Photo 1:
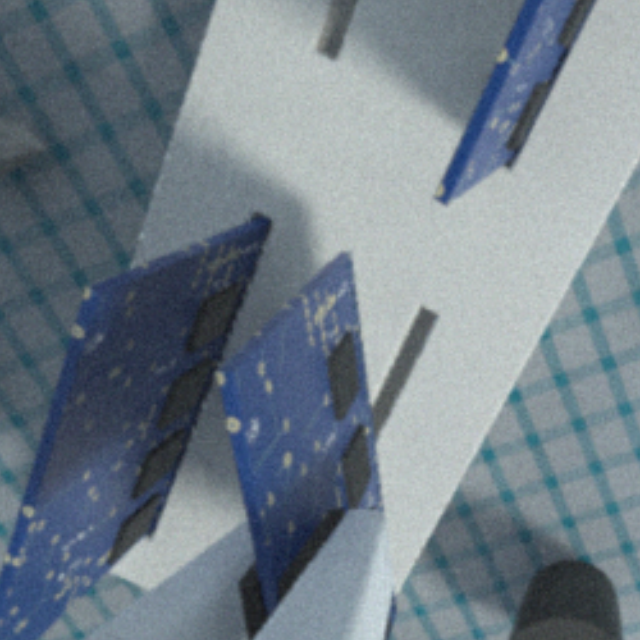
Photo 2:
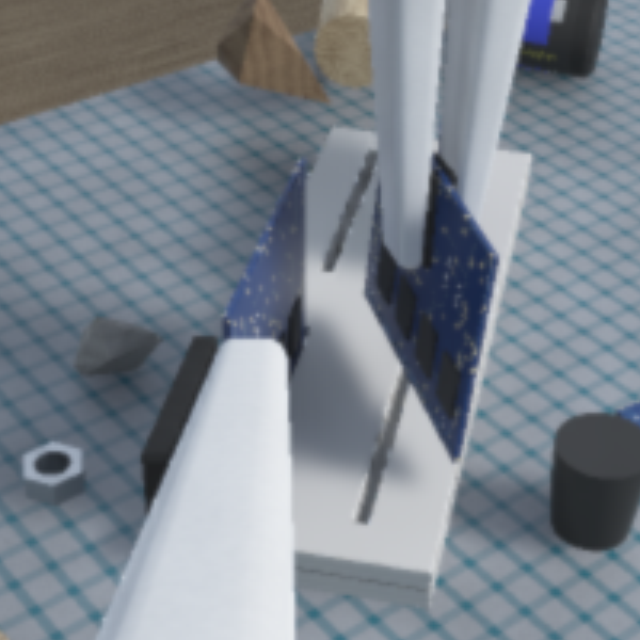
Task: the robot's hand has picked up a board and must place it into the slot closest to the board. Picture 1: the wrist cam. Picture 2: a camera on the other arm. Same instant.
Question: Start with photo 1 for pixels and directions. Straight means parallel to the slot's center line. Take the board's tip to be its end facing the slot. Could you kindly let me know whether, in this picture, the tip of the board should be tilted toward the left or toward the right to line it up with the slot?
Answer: The tip should be tilted toward the right.
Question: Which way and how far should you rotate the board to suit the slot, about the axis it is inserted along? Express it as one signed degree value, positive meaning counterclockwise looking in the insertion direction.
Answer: -30°
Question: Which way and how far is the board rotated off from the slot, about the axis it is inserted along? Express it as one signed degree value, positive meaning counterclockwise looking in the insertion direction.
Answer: +30°
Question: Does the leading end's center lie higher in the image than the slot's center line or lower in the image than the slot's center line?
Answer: higher
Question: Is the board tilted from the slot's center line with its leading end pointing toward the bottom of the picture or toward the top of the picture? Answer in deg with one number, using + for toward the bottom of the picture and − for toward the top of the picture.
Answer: -1
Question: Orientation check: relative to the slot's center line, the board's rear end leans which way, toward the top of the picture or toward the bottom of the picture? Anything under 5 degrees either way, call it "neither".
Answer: neither
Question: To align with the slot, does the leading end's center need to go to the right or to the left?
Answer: left
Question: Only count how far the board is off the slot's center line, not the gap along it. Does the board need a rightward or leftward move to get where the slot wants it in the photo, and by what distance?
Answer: Leftward, 6.9 mm
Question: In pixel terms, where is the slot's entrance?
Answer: (350, 469)
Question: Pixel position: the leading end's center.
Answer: (371, 450)
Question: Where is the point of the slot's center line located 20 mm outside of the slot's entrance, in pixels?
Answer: (314, 520)
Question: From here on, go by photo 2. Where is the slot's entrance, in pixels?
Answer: (389, 425)
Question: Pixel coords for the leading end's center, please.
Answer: (408, 373)
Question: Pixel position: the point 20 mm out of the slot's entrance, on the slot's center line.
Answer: (392, 358)
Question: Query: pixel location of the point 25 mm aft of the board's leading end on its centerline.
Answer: (421, 287)
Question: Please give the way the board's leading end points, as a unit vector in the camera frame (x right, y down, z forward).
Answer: [-0.14, 0.77, 0.62]
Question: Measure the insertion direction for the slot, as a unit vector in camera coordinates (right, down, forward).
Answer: [-0.06, 0.77, 0.63]
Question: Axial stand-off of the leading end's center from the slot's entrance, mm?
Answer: 8.4 mm
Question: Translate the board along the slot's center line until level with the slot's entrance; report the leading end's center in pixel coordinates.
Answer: (406, 401)
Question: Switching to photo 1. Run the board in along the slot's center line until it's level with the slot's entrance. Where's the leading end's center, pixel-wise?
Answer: (384, 431)
